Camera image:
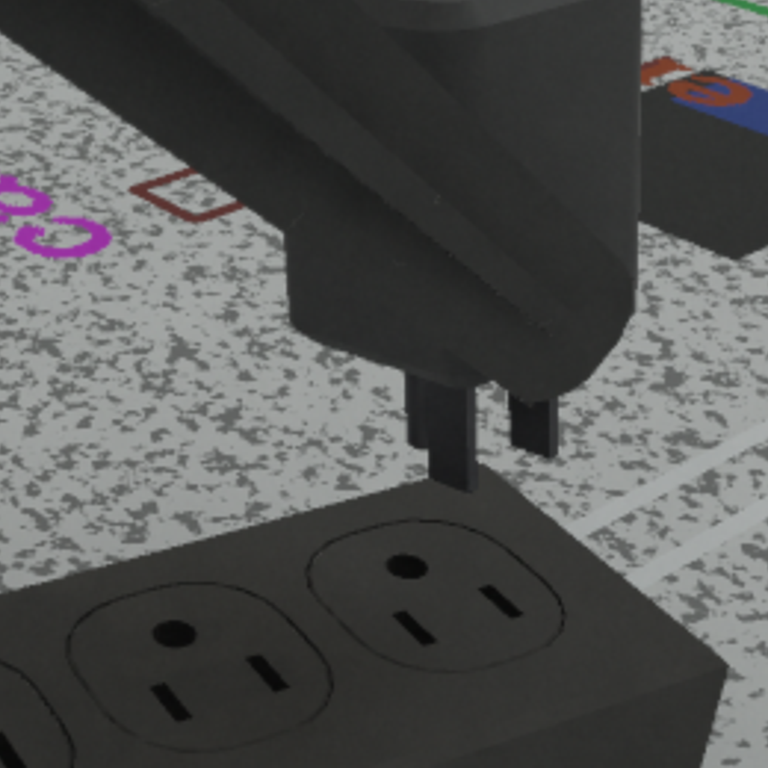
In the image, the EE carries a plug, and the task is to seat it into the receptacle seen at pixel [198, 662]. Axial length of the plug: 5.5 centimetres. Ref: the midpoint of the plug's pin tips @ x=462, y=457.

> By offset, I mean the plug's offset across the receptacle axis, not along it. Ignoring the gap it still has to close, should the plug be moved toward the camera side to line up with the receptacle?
Yes

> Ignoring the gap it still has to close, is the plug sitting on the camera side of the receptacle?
No

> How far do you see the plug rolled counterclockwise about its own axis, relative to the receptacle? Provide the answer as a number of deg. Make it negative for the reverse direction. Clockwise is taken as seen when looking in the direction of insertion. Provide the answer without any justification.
8

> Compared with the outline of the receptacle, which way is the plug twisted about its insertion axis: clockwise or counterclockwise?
It's twisted counterclockwise.

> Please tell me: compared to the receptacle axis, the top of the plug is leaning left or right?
left

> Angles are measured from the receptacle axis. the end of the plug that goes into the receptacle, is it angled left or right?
right

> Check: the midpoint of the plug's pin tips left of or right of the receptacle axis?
right

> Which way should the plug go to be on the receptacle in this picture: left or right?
left

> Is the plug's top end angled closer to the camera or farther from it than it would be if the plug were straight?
It's angled farther from the camera.

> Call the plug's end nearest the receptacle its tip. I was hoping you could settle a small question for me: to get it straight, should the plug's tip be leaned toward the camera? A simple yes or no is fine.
No
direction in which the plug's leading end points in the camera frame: [0.12, 0.89, 0.43]

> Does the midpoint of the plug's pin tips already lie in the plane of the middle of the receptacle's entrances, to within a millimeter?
no
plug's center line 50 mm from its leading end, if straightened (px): x=528, y=36
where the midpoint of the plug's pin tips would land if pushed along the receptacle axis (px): x=440, y=596
